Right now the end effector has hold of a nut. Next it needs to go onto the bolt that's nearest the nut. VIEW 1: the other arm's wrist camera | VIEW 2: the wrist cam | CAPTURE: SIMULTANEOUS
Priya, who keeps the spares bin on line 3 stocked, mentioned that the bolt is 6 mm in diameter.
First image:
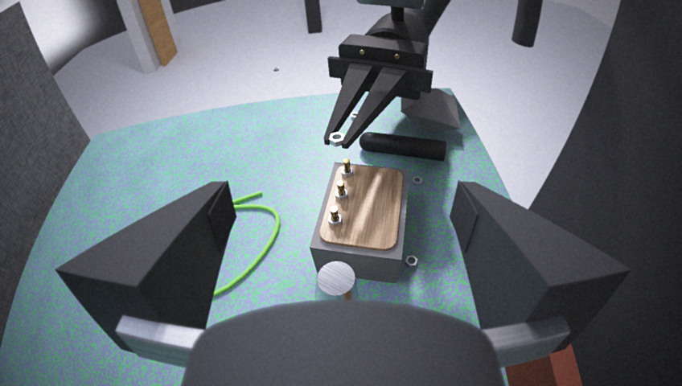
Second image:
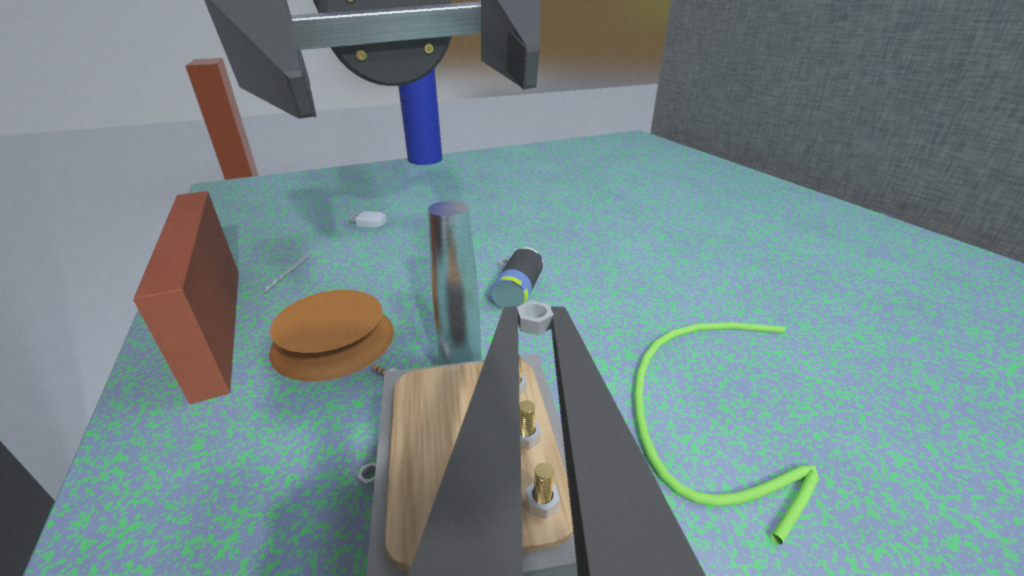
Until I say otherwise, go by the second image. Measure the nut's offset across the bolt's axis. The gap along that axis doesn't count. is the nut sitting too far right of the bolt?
yes
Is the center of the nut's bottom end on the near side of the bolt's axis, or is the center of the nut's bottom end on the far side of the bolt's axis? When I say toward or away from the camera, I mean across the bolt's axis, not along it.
Near side
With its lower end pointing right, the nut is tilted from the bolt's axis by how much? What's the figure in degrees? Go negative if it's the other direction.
0
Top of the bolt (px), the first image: (340, 183)
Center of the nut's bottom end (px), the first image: (337, 142)
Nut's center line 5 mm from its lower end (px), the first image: (336, 136)
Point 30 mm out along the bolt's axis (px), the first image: (337, 155)
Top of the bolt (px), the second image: (526, 405)
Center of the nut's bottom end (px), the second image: (534, 324)
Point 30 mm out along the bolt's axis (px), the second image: (528, 338)
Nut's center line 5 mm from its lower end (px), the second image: (535, 311)
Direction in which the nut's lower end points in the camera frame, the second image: [0.00, 0.84, 0.53]
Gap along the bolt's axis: 38.6 mm
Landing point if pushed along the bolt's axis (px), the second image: (531, 415)
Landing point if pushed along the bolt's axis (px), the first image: (340, 178)
